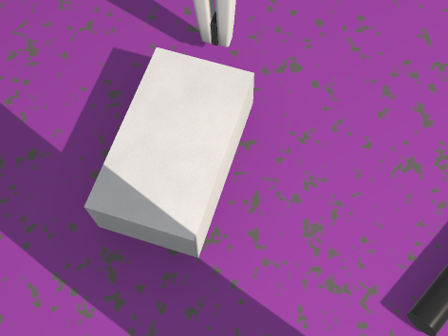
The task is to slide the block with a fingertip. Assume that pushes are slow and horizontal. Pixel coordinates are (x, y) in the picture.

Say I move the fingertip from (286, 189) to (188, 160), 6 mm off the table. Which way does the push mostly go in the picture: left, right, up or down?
left

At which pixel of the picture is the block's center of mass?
(176, 149)

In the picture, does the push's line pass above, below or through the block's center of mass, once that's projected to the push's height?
Through it

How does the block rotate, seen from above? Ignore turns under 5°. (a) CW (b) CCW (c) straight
c
